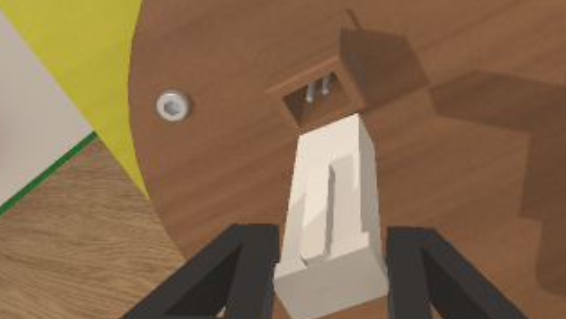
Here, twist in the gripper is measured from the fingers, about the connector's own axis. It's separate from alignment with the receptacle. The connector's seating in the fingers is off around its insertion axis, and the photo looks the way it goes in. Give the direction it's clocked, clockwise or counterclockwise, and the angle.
counterclockwise, 25°
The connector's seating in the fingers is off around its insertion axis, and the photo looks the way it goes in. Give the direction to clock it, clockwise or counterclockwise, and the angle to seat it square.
clockwise, 25°
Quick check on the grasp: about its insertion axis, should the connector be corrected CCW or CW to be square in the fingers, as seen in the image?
CW
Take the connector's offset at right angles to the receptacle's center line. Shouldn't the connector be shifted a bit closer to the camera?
Yes
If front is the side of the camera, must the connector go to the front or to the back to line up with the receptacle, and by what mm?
To the front, 0.8 mm.
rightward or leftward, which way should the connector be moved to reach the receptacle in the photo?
leftward
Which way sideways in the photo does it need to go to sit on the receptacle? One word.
left
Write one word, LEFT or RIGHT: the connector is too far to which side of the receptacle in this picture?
RIGHT
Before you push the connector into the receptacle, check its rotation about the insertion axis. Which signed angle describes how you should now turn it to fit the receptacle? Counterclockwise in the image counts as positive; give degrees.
+4°
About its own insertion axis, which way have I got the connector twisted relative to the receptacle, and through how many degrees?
Clockwise, through 4 degrees.
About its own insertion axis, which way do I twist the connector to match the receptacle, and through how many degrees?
Counterclockwise, through 4 degrees.
